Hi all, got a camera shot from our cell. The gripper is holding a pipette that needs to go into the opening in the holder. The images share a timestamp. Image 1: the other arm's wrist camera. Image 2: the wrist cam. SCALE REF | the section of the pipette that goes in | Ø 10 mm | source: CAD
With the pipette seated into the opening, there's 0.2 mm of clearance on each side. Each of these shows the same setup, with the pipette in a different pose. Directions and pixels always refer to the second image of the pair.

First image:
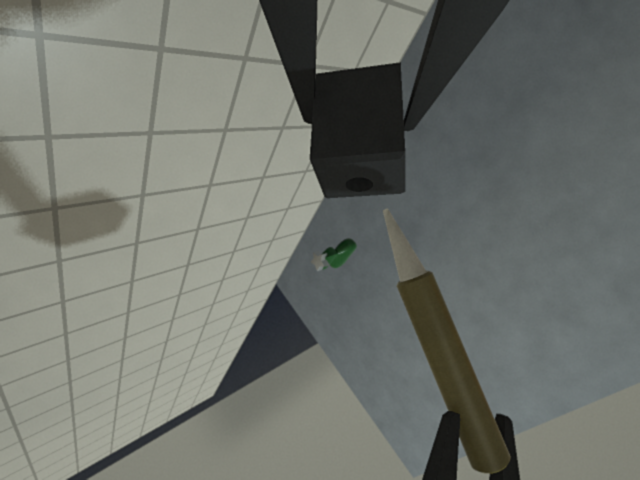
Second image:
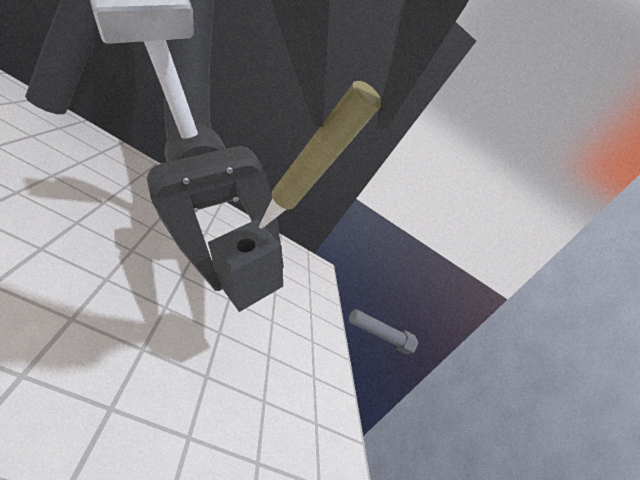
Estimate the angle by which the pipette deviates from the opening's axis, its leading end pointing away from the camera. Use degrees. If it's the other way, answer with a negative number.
11

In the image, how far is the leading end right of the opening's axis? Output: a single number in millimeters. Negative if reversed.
9

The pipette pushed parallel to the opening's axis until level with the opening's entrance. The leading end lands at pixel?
(261, 239)

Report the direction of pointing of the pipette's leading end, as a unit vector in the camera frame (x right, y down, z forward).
[-0.54, 0.51, 0.67]

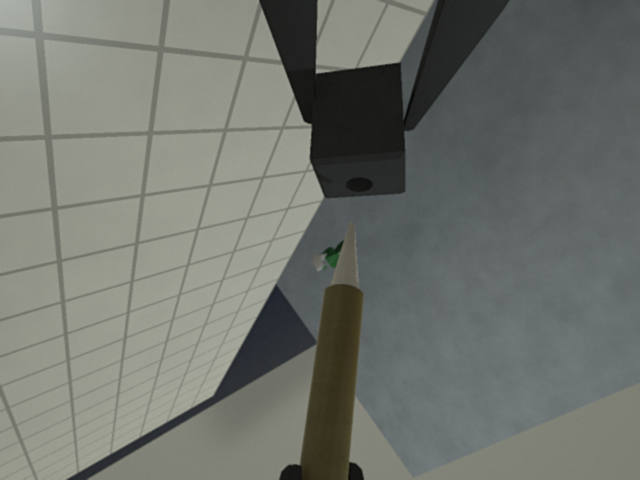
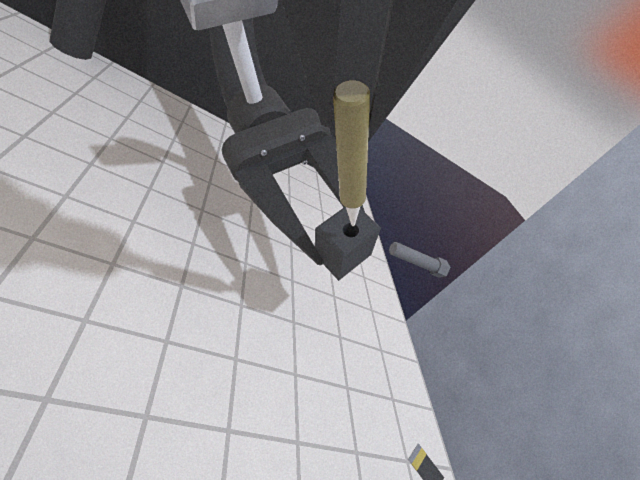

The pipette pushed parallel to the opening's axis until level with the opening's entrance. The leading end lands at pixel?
(350, 236)

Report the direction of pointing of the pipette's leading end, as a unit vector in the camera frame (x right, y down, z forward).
[0.08, 0.48, 0.87]

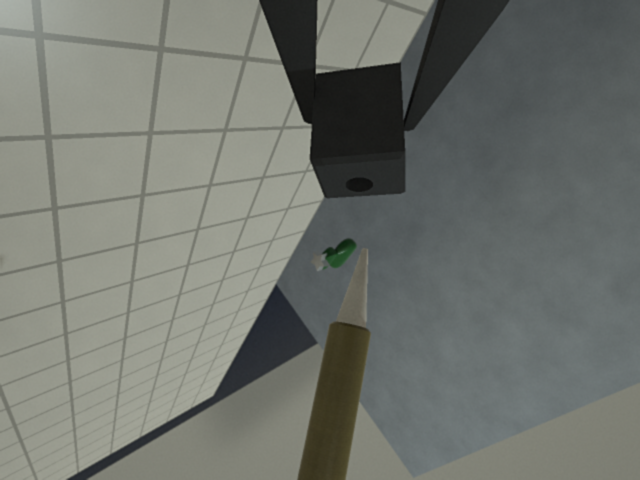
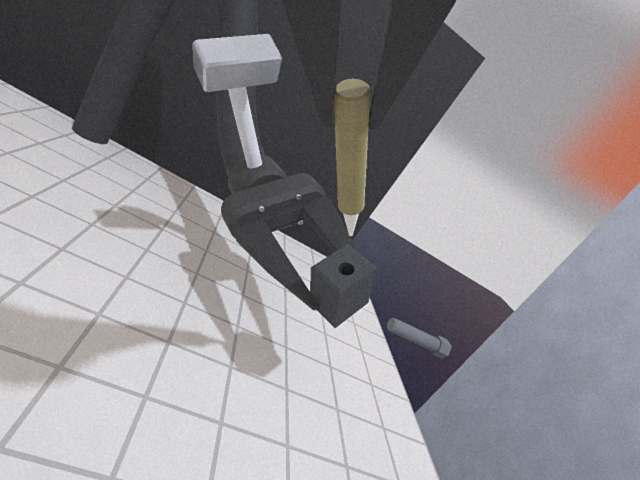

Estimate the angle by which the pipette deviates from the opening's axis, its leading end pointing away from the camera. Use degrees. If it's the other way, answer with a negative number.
10

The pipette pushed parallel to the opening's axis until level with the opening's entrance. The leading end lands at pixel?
(346, 264)

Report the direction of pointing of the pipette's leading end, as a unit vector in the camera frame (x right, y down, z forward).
[0.06, 0.56, 0.83]

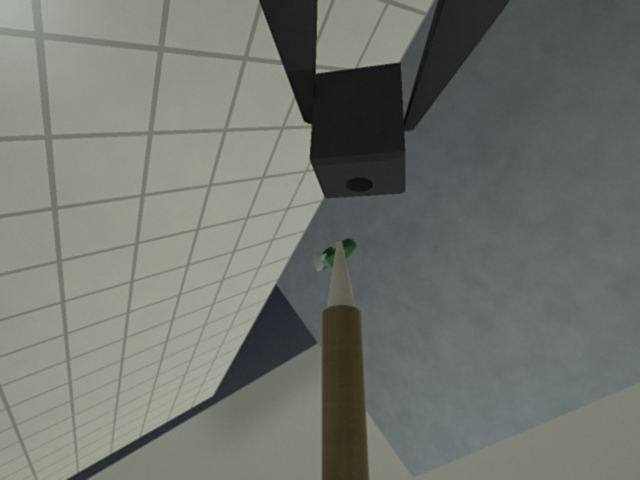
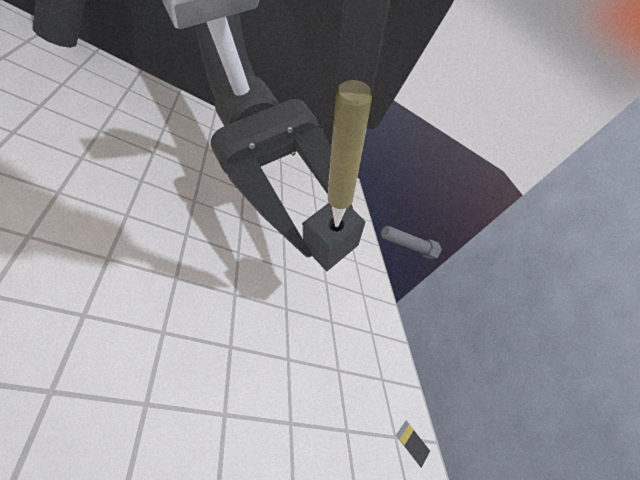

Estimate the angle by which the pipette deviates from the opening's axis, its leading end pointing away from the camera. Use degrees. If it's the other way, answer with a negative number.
-5

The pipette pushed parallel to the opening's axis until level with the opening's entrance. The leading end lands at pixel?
(334, 239)

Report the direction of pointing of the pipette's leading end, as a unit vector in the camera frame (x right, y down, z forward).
[-0.03, 0.49, 0.87]
